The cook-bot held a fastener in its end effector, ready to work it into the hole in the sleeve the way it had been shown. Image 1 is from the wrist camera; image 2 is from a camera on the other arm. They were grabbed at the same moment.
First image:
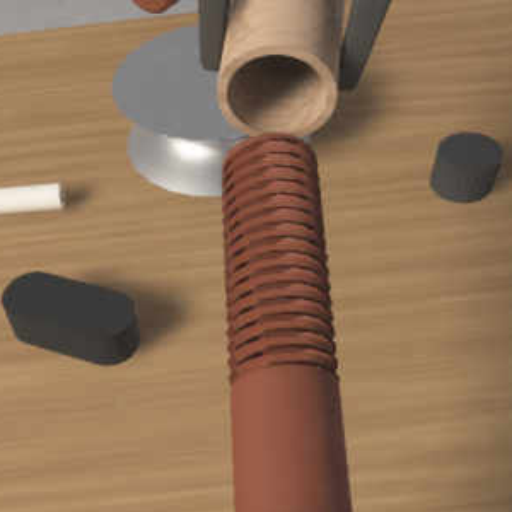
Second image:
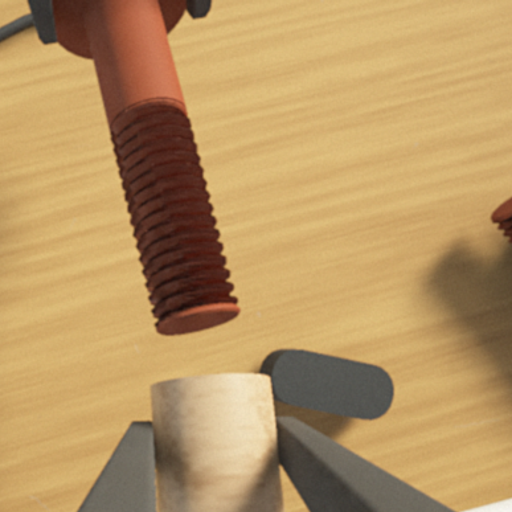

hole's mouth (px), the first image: [275, 96]
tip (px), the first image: [268, 165]
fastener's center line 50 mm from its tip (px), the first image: [284, 387]
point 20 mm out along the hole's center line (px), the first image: [266, 174]
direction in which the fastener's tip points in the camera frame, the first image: [-0.01, -0.93, 0.37]
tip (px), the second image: [198, 323]
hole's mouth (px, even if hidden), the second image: [208, 383]
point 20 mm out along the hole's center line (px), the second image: [200, 291]
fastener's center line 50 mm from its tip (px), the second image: [149, 128]
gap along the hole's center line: 13.9 mm
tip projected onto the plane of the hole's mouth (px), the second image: [204, 386]
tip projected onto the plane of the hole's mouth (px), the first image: [275, 113]
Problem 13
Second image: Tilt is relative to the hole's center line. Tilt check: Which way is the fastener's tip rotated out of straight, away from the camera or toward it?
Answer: The tip is rotated 2° away from the camera.
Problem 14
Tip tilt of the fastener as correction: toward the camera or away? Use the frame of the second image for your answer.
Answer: As correction, the tip should be tilted 2° toward the camera.
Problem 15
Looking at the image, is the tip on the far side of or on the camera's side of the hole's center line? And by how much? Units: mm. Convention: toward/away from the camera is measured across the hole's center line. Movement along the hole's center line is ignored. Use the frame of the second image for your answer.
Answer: far side, 4.4 mm
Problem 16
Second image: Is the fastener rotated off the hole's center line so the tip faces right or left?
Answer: right
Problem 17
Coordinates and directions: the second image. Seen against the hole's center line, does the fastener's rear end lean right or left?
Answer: left
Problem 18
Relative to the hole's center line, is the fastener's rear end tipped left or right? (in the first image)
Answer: right
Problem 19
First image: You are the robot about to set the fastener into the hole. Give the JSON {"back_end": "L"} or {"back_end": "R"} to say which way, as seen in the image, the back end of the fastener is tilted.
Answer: {"back_end": "R"}
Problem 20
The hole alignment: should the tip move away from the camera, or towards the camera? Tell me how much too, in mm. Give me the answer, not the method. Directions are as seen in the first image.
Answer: towards, 4.5 mm
